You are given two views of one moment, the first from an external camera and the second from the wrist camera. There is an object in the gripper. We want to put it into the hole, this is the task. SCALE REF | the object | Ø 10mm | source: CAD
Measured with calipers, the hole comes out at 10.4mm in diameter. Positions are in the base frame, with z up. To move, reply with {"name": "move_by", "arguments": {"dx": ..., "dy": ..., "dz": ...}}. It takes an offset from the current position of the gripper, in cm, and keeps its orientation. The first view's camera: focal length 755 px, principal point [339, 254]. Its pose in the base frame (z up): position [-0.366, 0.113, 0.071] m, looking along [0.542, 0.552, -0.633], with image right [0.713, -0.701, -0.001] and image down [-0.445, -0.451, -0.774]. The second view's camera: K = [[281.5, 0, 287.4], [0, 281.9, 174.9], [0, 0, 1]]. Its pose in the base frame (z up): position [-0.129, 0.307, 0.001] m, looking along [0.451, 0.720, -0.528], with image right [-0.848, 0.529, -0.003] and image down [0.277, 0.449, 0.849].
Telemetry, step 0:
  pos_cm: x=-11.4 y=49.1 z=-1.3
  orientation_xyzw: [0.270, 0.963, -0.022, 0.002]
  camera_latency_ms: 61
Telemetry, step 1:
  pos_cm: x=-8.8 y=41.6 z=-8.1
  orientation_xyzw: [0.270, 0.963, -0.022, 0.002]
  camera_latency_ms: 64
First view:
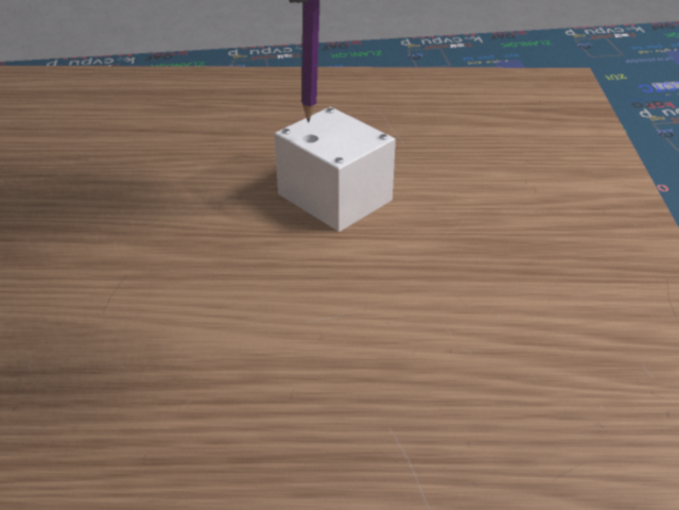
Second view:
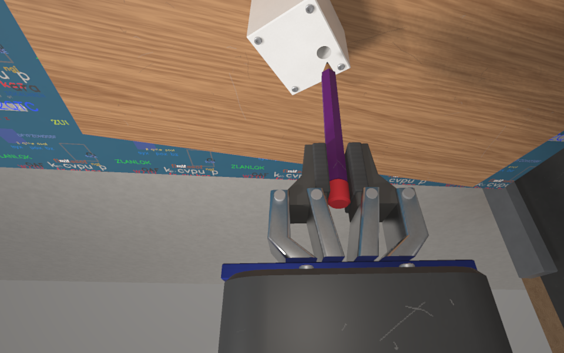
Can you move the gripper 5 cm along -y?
{"name": "move_by", "arguments": {"dx": 0.0, "dy": -5.0, "dz": 0.0}}

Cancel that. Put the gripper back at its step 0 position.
{"name": "move_by", "arguments": {"dx": -2.6, "dy": 7.5, "dz": 6.8}}
